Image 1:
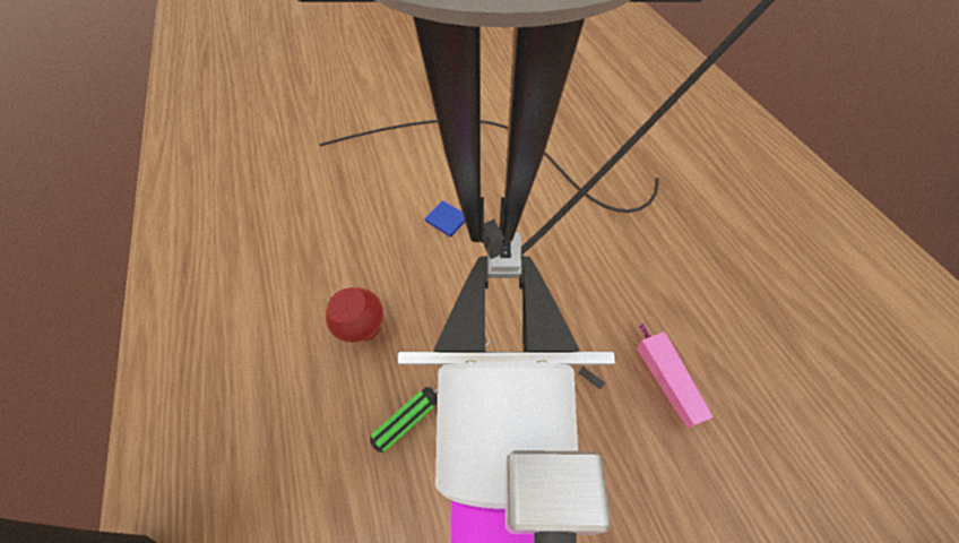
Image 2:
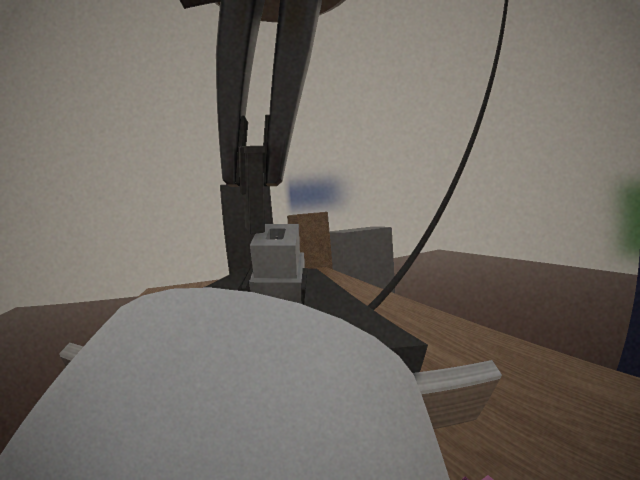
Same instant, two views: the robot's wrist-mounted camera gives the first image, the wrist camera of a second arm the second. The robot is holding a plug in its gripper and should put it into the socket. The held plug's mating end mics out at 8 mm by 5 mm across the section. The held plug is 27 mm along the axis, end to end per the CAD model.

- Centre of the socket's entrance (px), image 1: (505, 249)
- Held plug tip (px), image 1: (491, 250)
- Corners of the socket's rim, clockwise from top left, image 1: (499, 240), (511, 240), (511, 258), (499, 258)
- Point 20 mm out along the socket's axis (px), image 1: (507, 239)
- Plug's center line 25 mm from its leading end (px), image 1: (493, 232)
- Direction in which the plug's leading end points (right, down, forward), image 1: [0.00, 0.25, 0.97]
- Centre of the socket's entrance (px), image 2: (276, 233)
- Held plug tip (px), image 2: (254, 230)
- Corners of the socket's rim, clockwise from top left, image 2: (269, 228), (286, 228), (283, 239), (265, 239)
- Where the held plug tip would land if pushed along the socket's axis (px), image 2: (255, 235)
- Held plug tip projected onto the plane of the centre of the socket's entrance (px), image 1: (491, 251)
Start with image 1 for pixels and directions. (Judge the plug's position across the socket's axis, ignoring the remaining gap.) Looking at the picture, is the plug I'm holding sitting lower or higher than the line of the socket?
lower
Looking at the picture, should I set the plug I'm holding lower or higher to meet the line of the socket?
higher
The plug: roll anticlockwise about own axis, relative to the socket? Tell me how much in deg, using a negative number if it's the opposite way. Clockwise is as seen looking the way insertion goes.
26
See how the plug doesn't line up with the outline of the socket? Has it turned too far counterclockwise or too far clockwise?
counterclockwise
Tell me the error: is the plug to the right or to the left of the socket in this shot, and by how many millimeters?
To the left, 6.8 millimeters
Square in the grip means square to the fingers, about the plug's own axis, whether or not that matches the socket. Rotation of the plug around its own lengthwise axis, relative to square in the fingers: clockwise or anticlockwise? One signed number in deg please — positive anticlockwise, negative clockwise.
26
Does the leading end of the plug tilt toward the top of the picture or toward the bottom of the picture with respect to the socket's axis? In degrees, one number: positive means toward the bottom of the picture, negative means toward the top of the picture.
5
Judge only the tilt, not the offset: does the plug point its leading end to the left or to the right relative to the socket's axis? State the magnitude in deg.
Left, 1°
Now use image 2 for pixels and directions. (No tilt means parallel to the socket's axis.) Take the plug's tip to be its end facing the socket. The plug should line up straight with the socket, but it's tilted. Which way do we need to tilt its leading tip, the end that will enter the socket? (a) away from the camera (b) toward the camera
a
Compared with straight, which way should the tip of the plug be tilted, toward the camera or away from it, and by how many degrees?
Away from the camera, 5°
